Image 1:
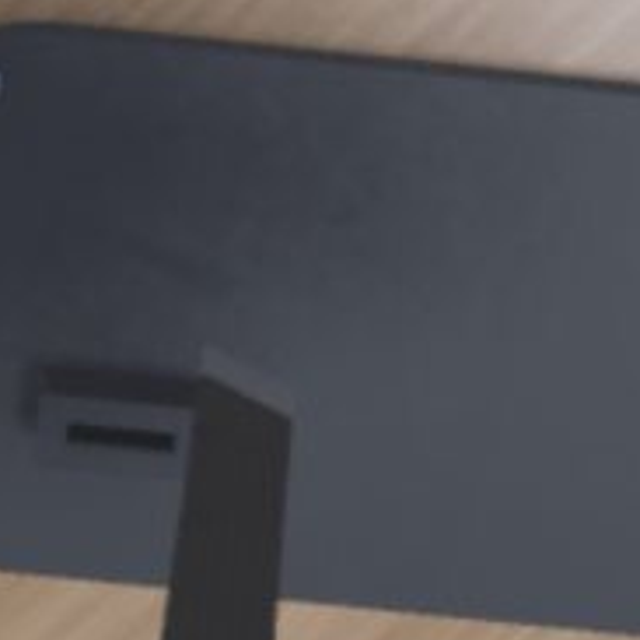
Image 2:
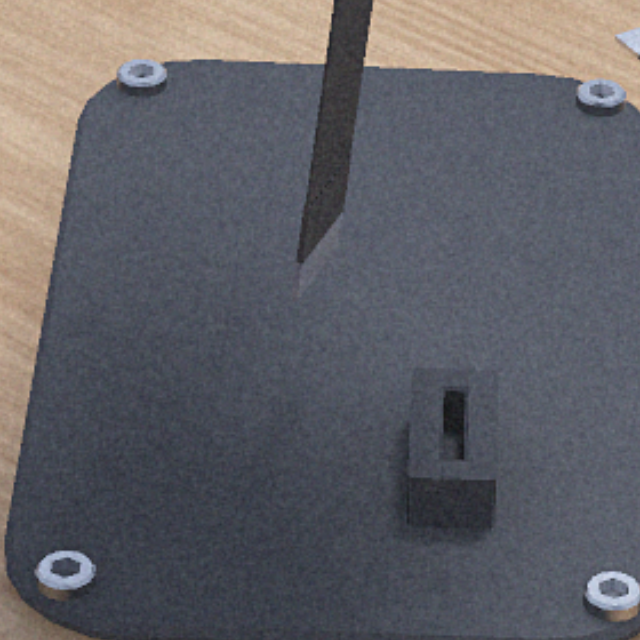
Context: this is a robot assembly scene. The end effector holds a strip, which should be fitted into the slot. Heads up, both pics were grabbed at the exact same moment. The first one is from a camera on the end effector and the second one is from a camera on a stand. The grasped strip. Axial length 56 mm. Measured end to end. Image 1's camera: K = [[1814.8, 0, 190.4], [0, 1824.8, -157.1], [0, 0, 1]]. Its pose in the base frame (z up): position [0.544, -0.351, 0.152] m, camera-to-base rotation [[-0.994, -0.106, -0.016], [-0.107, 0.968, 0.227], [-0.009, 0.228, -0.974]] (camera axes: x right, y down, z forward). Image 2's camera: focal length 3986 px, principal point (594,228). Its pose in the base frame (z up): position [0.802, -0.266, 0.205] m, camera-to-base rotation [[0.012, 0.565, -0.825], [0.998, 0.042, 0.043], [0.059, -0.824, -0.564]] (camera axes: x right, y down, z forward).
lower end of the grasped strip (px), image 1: (249,369)
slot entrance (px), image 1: (119,438)
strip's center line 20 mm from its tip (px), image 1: (231,530)
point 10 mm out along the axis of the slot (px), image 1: (114,504)
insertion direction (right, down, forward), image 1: [0.01, -0.23, 0.97]
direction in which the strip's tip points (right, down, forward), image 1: [0.10, -0.31, 0.95]
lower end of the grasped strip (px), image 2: (314,273)
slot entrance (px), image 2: (454,422)
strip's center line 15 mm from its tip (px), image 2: (335,131)
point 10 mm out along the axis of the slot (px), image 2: (458,323)
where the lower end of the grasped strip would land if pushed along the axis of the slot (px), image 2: (312,344)
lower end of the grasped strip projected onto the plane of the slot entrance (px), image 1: (247,326)
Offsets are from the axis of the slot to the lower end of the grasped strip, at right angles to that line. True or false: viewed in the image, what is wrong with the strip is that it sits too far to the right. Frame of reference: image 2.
False
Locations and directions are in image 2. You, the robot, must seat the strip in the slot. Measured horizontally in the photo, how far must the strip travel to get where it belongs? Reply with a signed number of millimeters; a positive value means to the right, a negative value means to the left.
+11.9 mm
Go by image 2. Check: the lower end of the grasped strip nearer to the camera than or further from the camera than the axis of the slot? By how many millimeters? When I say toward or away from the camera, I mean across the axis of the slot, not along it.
10.2 mm further
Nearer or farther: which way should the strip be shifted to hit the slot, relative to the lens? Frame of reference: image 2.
Nearer
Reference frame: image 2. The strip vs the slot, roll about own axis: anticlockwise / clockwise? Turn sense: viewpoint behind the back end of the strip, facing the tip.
clockwise
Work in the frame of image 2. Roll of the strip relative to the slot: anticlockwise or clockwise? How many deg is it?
22° clockwise
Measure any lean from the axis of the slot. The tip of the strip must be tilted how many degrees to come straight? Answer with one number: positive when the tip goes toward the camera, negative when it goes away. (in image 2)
+5°
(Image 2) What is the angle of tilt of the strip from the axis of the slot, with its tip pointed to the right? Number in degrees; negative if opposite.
-5
